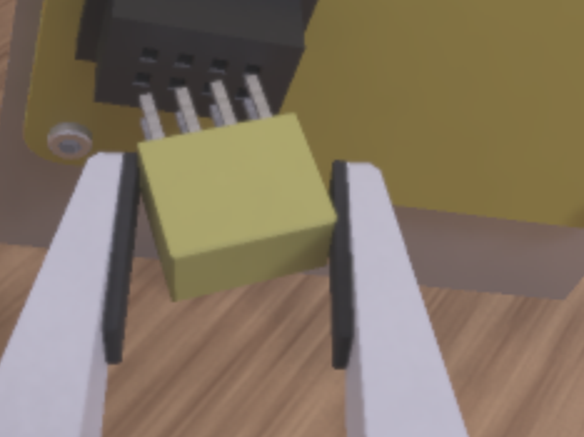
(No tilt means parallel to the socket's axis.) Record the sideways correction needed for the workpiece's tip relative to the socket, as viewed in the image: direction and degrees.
Right, 14°
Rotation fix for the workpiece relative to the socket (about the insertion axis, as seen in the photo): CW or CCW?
CW
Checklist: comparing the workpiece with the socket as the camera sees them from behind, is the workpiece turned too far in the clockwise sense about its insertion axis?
No
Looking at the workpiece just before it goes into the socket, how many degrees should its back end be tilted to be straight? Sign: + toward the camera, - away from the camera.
+3°
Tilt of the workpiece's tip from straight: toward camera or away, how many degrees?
Toward, 3°
